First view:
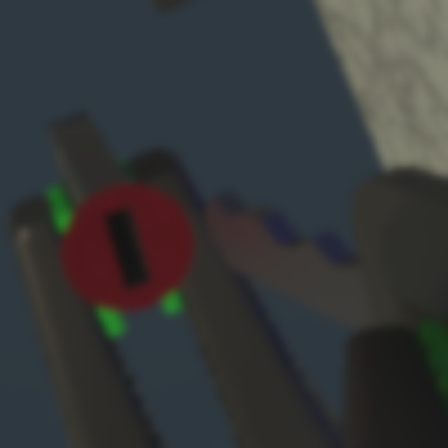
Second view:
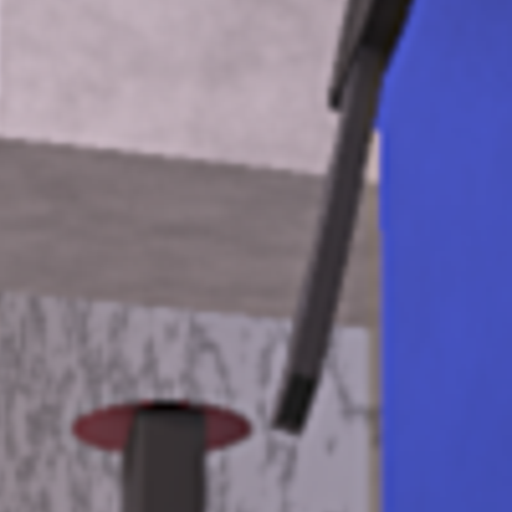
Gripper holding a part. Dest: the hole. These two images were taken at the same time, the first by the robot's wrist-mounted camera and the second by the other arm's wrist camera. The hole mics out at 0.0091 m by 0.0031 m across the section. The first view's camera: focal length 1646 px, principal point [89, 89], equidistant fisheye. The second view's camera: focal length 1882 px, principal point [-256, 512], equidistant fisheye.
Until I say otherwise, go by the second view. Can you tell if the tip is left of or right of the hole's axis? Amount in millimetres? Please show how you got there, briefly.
Tip at [288, 428], hole at [162, 430]
Gap along the axis ≈ 0.5 mm
Pushed straight in, it lands at [288, 434]
Its miss has a component of 125.8 px right
Scale that way ≈ 12.63 px/mm
Offset = 125.8 / 12.63 = 10.0 mm
=> right, 10.0 mm

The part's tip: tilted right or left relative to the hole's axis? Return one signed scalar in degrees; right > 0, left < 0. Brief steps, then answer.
Tip at [288, 428]
30 mm back along its center line: [359, 105]
If it were straight, that would be at [271, 90]
The difference has a component of 87.0 px right
At about 11.67 px/mm, that's 87.0 / 11.67 = 7.5 mm
Its rear end leans asin(7.5 / 30) = 14° that way, so its tip points left
=> -14
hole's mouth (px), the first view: [127, 248]
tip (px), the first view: [217, 221]
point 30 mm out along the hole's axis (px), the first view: [183, 351]
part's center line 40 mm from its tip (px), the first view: [425, 315]
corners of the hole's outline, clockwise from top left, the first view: [102, 214], [130, 205], [152, 281], [125, 290]
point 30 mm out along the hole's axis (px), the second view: [154, 90]
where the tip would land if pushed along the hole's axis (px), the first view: [216, 220]

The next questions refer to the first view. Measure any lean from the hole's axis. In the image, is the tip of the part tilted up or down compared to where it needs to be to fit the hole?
down

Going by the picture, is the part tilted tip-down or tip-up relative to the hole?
tip-down
